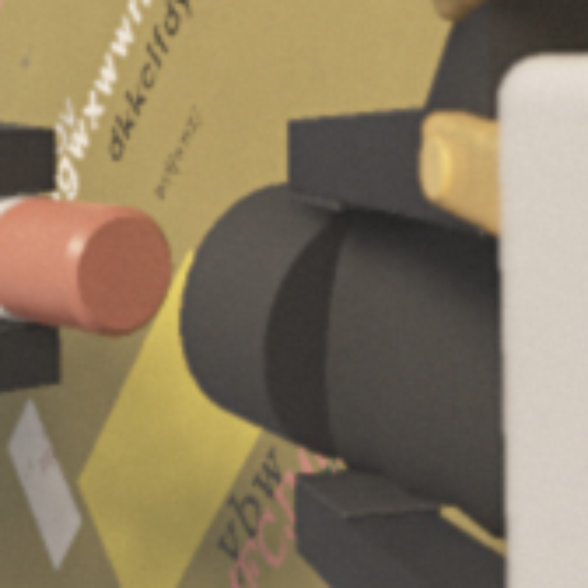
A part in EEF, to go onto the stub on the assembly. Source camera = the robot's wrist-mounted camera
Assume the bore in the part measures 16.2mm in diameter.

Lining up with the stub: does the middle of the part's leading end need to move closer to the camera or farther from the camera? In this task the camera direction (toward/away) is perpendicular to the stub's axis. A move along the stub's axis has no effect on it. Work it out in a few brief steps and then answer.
Leading end at x=276, y=300, stub at x=124, y=272
Gap along the axis ≈ 22.8 mm
Pushed straight on, it lands at x=157, y=281
Its miss has a component of 34.6 px farther from the camera
Scale that way ≈ 6.95 px/mm
Offset = 34.6 / 6.95 = 5.0 mm
Answer: closer
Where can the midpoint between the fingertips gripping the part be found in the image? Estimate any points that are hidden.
x=337, y=333
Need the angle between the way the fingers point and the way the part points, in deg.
23 deg
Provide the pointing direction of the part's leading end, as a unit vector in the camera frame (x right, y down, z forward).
[-0.59, -0.11, 0.80]
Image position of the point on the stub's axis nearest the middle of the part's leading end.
x=241, y=290
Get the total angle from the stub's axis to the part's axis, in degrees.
7 deg
